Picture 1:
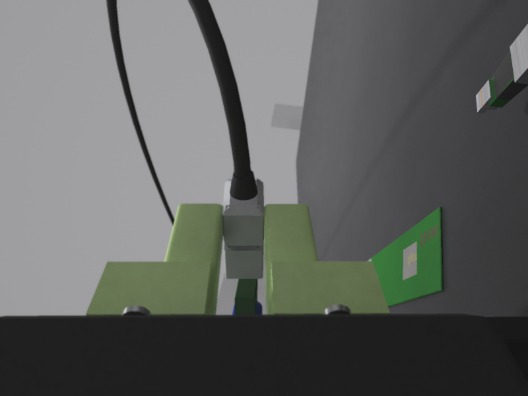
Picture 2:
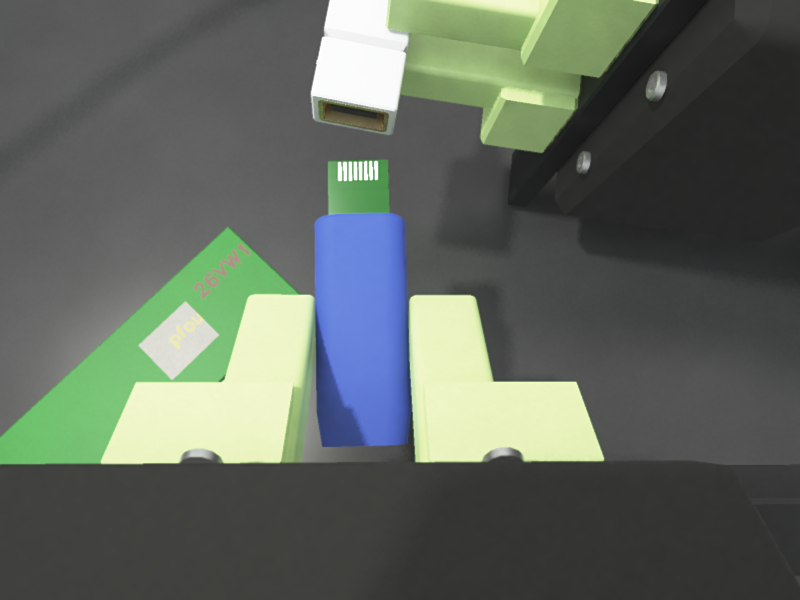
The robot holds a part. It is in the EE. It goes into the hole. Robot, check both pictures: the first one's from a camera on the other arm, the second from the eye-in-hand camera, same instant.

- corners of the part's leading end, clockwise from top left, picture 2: (327, 160), (387, 158), (388, 171), (331, 172)
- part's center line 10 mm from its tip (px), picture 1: (246, 312)

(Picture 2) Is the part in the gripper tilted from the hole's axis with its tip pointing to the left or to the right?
left

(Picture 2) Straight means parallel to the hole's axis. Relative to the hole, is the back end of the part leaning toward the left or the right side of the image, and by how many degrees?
Toward the right side, 11.0 degrees
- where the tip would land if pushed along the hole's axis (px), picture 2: (367, 120)
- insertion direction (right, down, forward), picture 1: [0.02, -0.80, -0.59]

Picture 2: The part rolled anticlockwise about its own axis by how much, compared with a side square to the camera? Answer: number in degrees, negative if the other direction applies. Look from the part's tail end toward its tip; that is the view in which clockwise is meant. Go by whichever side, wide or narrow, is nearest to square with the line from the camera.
2.9
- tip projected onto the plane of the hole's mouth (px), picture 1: (246, 266)

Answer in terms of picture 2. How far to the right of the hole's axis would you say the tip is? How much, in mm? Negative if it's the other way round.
3

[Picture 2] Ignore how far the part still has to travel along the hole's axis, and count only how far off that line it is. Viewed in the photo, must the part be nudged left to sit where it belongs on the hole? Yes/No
Yes
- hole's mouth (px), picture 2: (353, 116)
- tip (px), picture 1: (246, 287)

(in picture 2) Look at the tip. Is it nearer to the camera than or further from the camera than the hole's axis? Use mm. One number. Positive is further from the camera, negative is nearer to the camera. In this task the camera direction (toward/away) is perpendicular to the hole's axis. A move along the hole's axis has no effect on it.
0
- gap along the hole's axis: 9 mm
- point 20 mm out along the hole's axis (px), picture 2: (334, 215)

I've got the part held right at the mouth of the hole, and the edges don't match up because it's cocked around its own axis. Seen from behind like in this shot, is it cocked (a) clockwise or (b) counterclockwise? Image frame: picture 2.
b

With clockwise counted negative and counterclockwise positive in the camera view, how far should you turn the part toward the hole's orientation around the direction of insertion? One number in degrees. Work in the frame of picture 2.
-5.0°
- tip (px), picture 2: (358, 165)
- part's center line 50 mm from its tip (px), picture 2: (364, 436)
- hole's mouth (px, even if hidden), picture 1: (244, 260)

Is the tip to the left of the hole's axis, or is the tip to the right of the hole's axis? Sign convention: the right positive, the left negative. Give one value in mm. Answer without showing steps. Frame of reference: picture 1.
0
